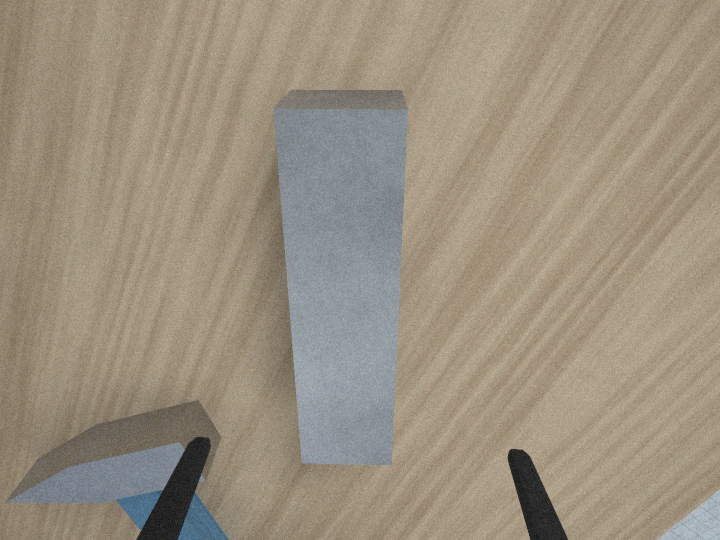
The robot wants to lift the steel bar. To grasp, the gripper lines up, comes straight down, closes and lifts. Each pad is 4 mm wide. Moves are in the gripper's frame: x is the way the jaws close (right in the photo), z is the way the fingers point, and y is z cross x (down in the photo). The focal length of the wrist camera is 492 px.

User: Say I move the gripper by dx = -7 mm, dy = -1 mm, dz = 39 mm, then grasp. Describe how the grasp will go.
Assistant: The fingers miss it, and close on air.

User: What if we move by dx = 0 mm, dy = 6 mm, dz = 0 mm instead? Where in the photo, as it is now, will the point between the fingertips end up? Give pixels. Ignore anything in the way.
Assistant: (358, 467)

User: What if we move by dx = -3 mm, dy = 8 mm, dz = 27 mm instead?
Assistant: (350, 389)
